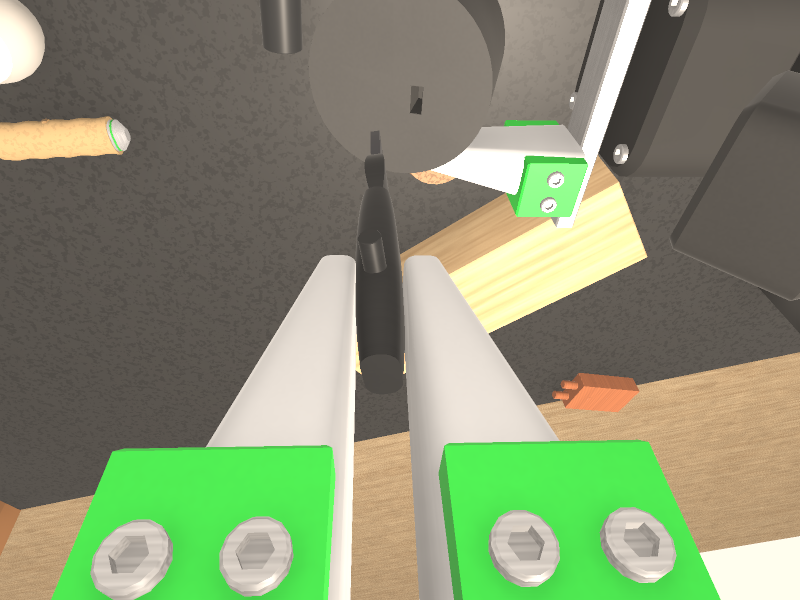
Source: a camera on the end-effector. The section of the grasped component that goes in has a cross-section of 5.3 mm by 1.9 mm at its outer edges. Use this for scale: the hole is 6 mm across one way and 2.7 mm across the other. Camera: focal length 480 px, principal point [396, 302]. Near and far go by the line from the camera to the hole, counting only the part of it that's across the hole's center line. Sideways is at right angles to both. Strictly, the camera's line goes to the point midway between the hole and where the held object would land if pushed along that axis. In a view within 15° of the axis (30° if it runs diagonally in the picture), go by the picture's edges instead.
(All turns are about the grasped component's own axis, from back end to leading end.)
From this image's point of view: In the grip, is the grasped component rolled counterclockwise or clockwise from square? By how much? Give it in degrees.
counterclockwise, 9°

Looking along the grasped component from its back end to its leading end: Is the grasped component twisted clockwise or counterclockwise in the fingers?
counterclockwise

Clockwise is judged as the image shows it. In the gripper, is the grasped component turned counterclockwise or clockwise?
counterclockwise

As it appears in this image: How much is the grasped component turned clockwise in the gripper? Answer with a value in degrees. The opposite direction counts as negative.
-9
